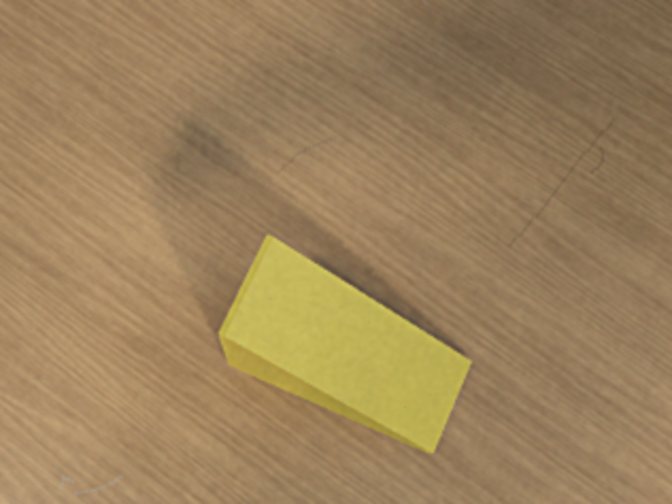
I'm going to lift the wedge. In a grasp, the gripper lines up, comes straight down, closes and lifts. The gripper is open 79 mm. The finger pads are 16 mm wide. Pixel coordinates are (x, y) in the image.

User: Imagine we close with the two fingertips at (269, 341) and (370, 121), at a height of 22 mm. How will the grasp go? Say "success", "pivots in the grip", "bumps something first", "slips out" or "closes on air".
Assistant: bumps something first
